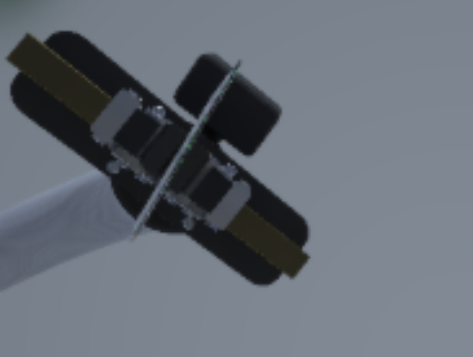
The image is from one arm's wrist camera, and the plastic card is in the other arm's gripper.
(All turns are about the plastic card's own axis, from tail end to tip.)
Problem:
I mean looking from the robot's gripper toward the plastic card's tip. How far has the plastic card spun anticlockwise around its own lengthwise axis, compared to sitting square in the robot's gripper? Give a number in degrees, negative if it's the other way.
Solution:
-7
